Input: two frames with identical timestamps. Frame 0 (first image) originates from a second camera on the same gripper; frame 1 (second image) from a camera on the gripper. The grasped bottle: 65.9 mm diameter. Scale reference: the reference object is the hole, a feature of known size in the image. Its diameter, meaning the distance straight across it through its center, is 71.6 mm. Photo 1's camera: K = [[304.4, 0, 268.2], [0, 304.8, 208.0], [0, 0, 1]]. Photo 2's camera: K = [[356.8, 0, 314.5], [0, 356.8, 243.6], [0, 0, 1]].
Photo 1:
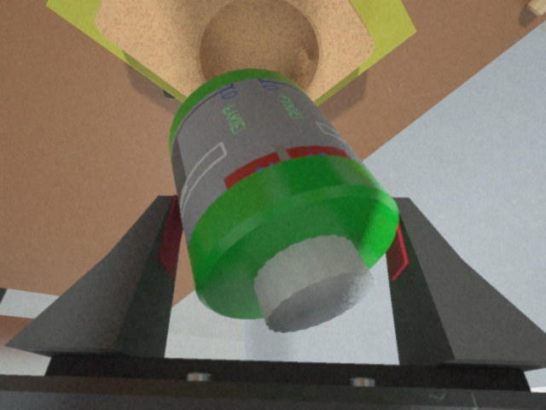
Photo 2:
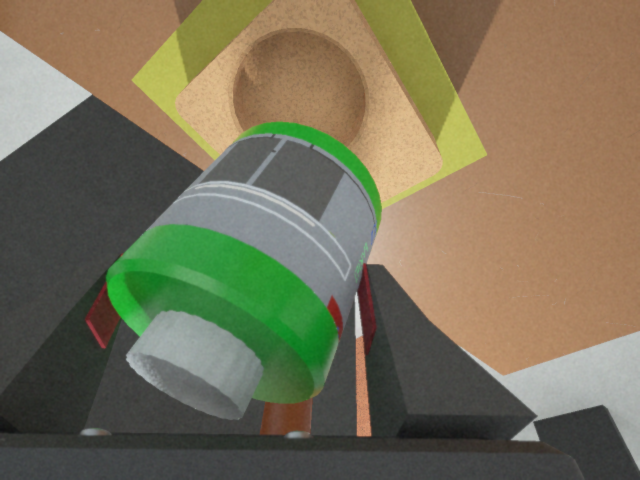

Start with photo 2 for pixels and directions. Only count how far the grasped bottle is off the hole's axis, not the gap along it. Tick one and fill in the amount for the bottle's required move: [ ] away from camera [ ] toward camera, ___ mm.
Toward camera, 3.9 mm
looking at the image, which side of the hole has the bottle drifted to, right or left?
right
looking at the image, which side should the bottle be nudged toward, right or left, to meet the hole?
left
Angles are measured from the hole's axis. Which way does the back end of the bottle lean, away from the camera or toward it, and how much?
Away from the camera, 7.0 degrees.
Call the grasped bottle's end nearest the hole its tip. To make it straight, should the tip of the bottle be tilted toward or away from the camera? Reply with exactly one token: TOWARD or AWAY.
AWAY
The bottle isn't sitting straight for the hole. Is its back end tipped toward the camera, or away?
Away
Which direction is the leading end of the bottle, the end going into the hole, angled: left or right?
right
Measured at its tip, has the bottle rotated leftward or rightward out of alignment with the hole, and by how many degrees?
Rightward, 15.0°
